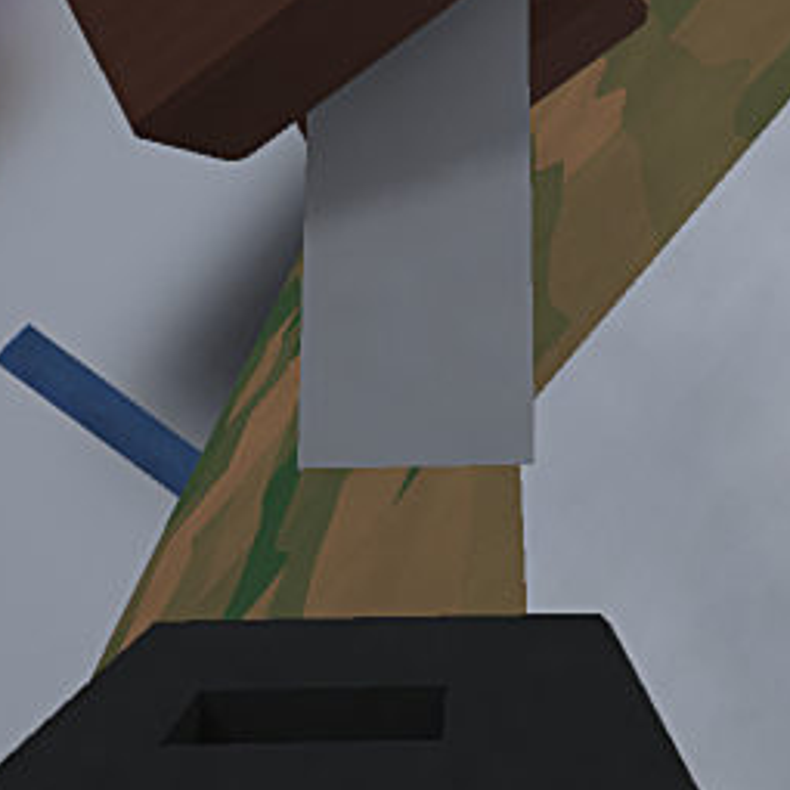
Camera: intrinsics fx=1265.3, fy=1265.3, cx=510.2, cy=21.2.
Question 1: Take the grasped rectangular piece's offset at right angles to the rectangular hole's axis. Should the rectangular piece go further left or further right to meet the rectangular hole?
left
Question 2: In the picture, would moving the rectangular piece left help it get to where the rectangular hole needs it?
Yes
